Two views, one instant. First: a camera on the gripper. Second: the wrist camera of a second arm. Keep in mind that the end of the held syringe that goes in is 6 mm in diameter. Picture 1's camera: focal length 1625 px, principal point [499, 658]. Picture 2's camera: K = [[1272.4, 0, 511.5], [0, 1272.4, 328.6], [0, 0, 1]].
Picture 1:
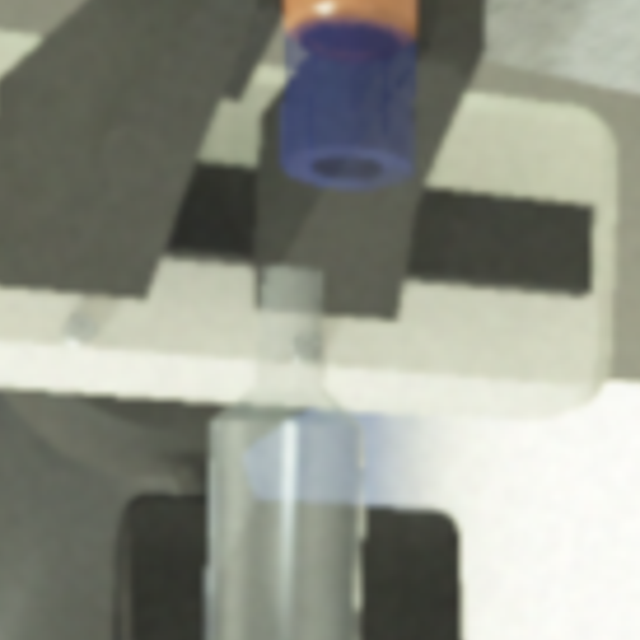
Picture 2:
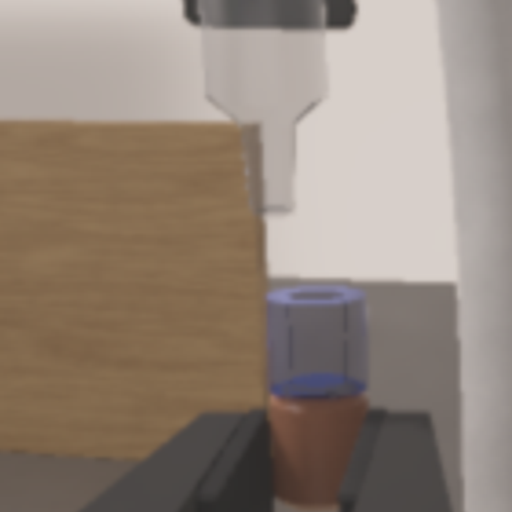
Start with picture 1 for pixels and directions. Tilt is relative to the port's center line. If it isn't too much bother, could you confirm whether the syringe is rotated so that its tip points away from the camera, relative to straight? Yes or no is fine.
No
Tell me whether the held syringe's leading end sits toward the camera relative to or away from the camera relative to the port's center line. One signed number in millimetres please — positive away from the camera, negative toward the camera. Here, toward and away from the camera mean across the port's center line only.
-1.2
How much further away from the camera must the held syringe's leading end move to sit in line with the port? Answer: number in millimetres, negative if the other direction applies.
+1.2
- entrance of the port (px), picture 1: [348, 168]
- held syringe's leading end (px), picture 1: [293, 270]
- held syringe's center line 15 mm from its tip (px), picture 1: [288, 450]
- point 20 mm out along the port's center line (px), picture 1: [344, 402]
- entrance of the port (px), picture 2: [316, 295]
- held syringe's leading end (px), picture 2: [272, 212]
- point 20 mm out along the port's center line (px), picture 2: [310, 113]
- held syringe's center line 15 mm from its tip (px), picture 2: [265, 75]
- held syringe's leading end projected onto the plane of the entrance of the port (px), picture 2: [275, 294]
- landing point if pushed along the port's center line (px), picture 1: [295, 161]
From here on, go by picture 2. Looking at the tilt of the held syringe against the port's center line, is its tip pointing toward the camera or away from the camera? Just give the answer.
away
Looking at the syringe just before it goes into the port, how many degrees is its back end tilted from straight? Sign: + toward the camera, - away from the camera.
+8°
